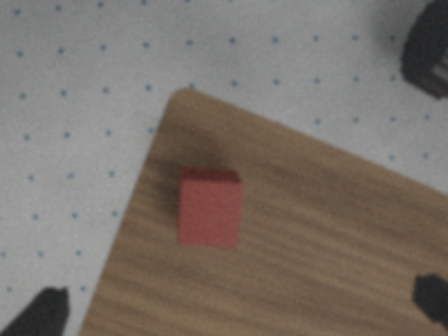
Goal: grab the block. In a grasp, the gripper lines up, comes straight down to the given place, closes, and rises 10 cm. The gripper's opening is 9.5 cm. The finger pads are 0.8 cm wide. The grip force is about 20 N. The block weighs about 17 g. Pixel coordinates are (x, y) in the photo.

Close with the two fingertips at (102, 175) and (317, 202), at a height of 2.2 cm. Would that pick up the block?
Yes.
